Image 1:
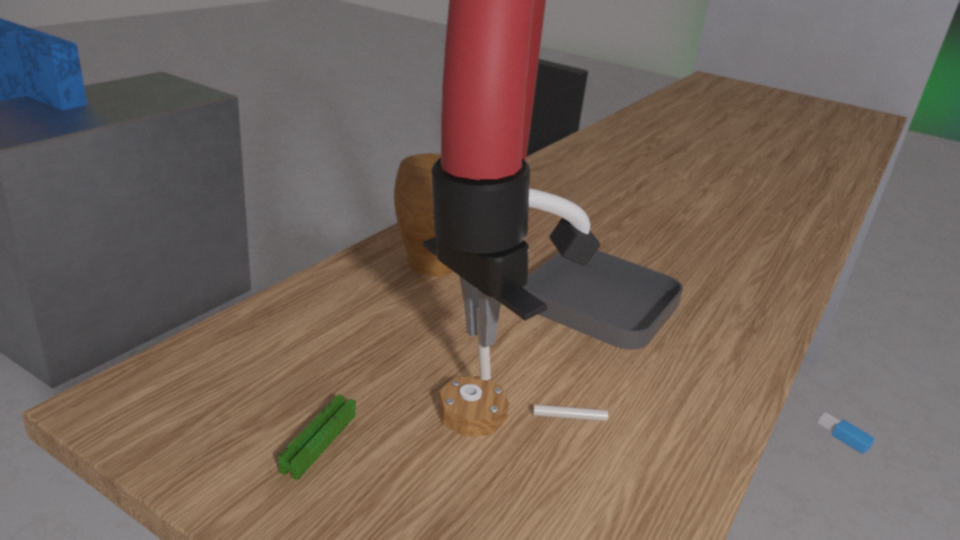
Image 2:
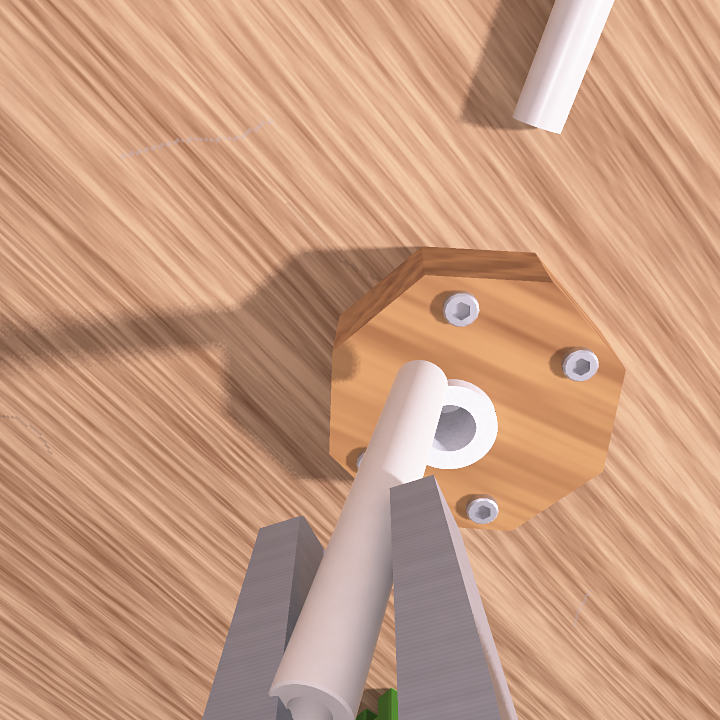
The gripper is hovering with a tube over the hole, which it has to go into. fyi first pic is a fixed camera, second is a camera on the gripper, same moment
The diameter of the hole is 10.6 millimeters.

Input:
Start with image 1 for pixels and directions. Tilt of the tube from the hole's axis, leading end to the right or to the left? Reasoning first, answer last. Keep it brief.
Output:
Leading end at (485, 377)
20 mm back along its center line: (484, 356)
If it were straight, that would be at (487, 358)
The difference has a component of 3.7 px to the left
At about 1.17 px/mm, that's 3.7 / 1.17 = 3.2 mm
Its back end leans asin(3.2 / 20) = 9° that way, so its leading end points to the right
Final answer: Right
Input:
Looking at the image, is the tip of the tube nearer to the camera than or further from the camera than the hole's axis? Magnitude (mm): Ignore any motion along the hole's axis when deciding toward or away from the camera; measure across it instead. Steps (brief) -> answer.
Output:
Image 1: leading end at (485, 377), hole at (470, 391)
Image 2: leading end at (421, 382), hole at (449, 428)
Let g be the gap along the axis, d the offset away from image 1's camera, and s the offset to the right in image 1
s ≈ 11.1 mm
In image 1 it looks 13.0 mm out along the axis: 0.78 g + 0.62 d - 0.01 s = 13.0
In image 2 it looks -3.8 mm across the axis (right is positive): -0.87 d + 0.49 s = -3.8
Solving: g = 8.4 mm, d = 10.6 mm
Final answer: Further, 10.6 mm
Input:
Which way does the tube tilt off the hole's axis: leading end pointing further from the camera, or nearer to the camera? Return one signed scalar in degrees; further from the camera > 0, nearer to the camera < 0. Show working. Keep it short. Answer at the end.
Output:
Leading end at (485, 377)
20 mm back along its center line: (484, 356)
If it were straight, that would be at (487, 358)
The difference has a component of 2.2 px further from the camera
At about 0.69 px/mm, that's 2.2 / 0.69 = 3.2 mm
Its back end leans asin(3.2 / 20) = 9° that way, so its leading end points nearer to the camera
Final answer: -9
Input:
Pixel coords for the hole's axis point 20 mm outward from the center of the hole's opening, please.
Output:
(472, 372)
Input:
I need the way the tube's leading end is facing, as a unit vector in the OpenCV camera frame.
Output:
[0.05, 0.94, 0.34]
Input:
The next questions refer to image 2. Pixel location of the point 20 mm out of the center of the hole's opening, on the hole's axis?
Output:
(456, 488)
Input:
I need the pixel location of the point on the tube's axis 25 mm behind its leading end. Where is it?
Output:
(391, 470)
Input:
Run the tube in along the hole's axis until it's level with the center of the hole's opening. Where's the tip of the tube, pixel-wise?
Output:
(420, 363)
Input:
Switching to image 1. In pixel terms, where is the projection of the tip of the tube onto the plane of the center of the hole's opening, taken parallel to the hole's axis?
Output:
(484, 385)
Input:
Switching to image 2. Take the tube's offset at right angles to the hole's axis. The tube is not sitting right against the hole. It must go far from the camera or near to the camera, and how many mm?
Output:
Far from the camera, by 14.8 mm.
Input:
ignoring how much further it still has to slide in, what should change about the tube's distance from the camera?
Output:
make it farther
